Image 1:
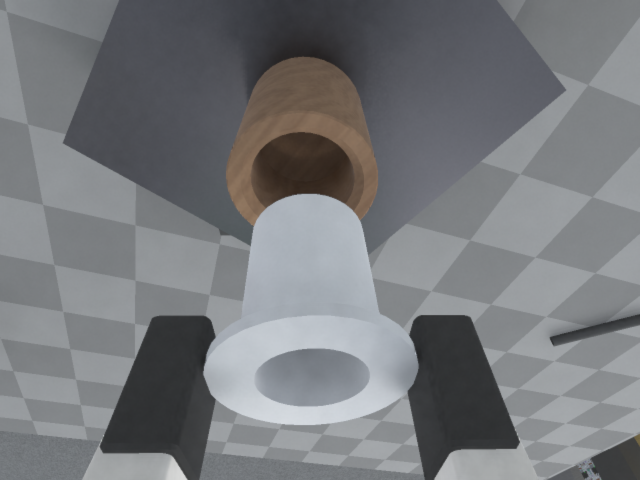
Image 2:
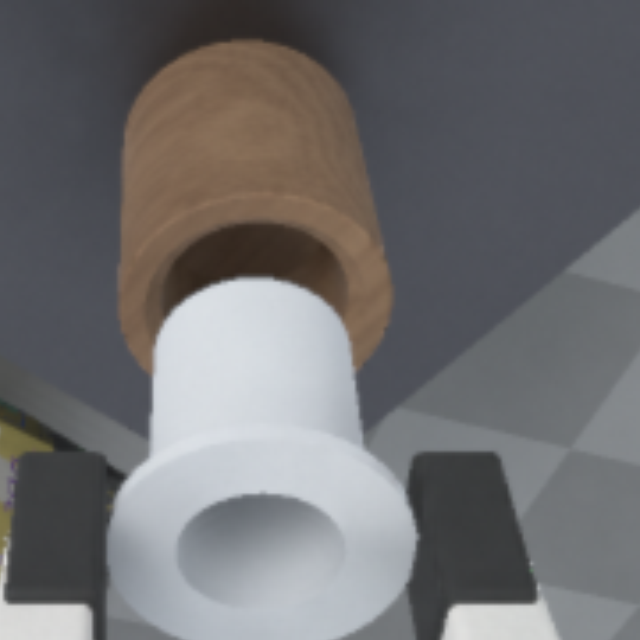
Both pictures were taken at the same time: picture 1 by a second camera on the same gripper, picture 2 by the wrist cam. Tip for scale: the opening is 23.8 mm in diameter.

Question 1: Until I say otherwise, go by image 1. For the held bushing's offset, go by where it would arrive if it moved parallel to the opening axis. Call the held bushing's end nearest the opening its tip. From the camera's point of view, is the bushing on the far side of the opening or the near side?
The far side

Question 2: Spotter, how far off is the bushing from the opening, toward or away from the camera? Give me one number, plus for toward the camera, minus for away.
-4 mm

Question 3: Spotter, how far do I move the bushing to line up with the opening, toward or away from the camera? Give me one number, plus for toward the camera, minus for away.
+4 mm

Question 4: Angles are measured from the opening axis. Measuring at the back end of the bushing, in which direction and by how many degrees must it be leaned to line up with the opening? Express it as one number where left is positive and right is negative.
+2°

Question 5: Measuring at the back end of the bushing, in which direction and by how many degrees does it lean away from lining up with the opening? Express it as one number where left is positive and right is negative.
-2°

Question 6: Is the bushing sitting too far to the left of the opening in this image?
No
